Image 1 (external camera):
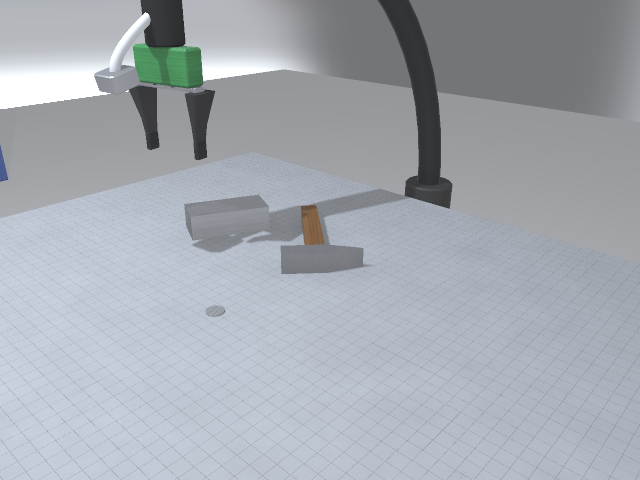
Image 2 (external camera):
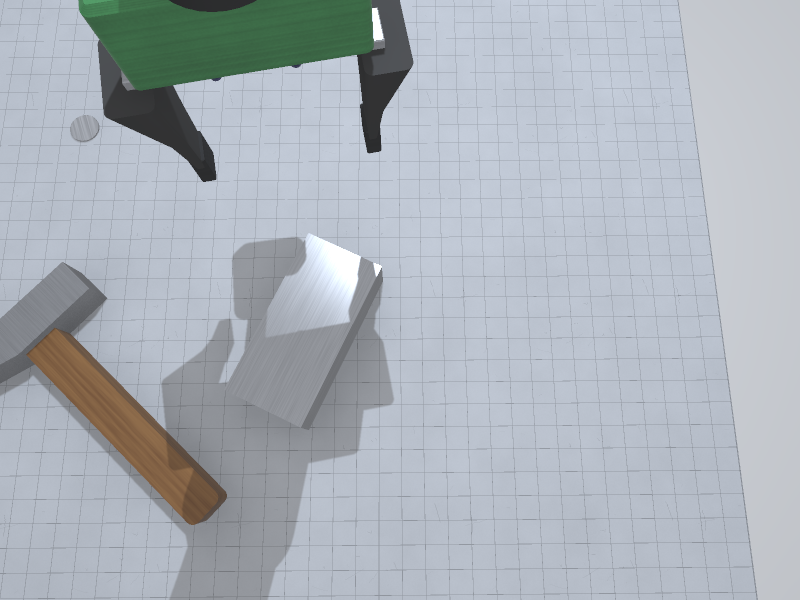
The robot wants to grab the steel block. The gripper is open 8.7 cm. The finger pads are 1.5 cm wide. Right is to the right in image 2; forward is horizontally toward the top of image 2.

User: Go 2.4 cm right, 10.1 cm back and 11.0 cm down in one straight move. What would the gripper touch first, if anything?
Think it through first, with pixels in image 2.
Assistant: Path of the gripper's tip: [290, 152] to [343, 356]
Height above the table: 14.3 cm to 3.3 cm
After 14.2 cm, a finger hits the steel block at [275, 346].
Answer: The steel block
